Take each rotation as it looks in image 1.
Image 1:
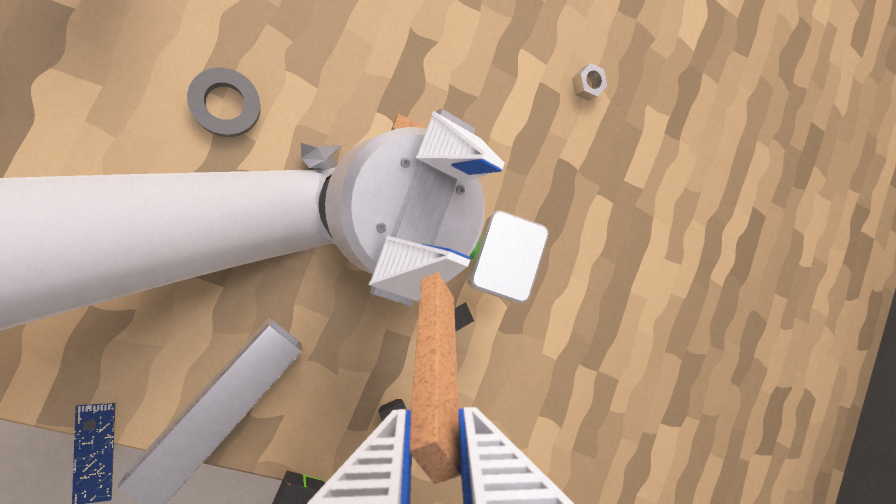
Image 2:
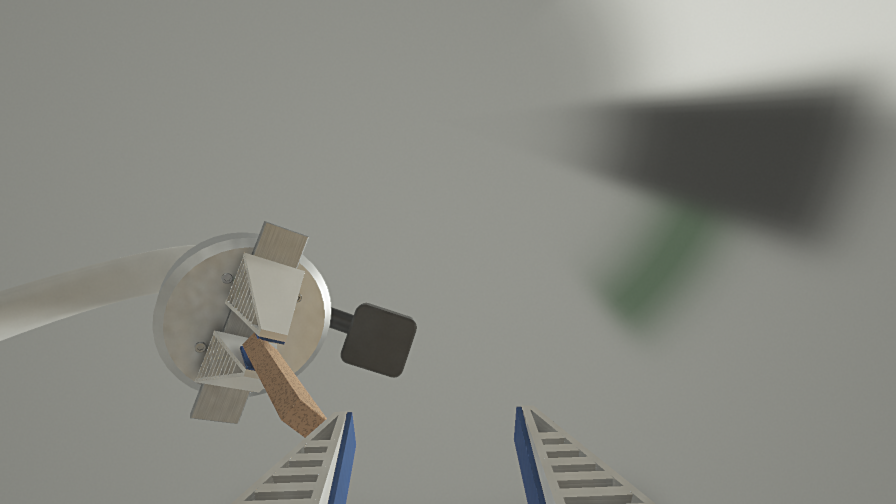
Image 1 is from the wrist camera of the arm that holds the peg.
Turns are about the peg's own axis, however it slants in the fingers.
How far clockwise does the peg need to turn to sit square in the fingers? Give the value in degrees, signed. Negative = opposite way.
26
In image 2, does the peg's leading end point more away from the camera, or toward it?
toward
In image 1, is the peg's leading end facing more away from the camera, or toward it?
away
